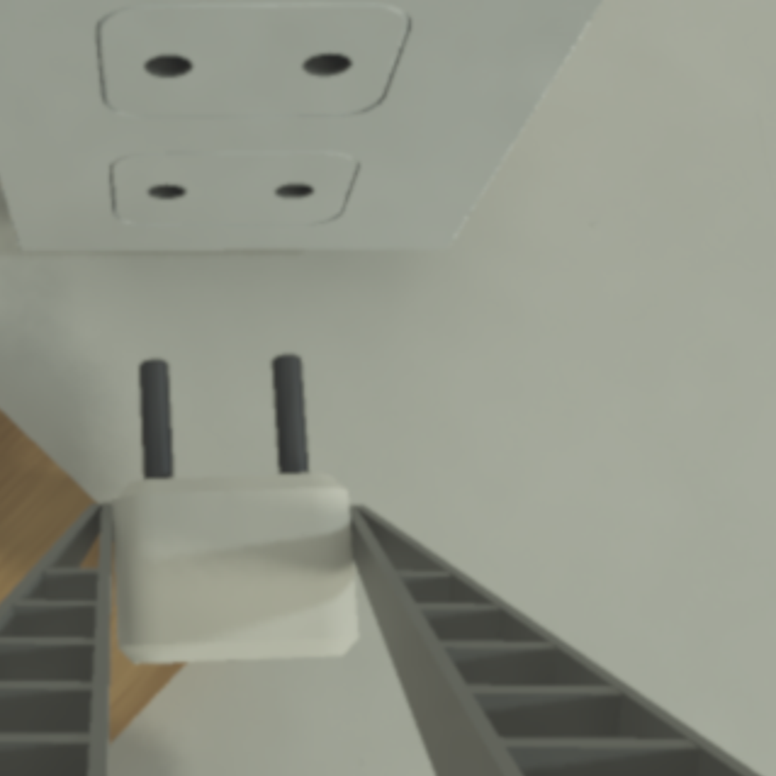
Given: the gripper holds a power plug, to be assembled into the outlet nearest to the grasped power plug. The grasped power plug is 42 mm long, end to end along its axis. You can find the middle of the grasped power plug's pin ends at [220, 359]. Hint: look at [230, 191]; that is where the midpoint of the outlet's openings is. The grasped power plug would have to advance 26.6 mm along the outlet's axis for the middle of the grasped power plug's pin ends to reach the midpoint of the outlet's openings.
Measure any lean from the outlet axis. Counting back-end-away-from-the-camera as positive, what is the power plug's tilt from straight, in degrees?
2 degrees
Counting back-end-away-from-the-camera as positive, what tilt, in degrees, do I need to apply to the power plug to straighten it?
-2 degrees
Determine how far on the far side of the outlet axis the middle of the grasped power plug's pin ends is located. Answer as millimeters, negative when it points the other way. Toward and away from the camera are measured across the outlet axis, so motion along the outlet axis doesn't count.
-3
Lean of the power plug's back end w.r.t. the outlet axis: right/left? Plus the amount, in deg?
Right, 2 degrees
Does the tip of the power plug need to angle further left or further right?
Further right
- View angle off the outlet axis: 68 degrees
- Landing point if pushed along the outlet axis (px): [218, 184]
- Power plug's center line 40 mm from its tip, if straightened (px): [222, 643]
